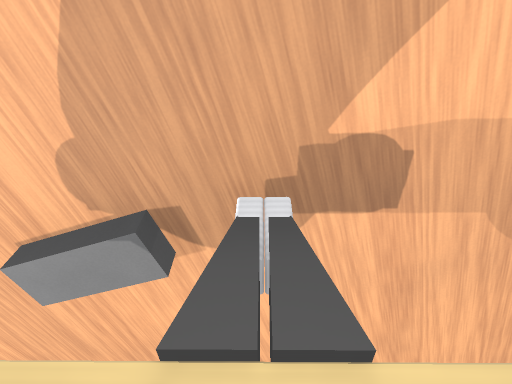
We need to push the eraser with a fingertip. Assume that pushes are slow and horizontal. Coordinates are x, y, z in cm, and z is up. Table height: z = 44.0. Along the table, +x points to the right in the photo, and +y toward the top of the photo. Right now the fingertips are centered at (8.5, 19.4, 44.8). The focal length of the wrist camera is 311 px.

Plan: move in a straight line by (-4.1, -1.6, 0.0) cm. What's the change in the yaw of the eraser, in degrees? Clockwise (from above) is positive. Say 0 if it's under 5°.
0
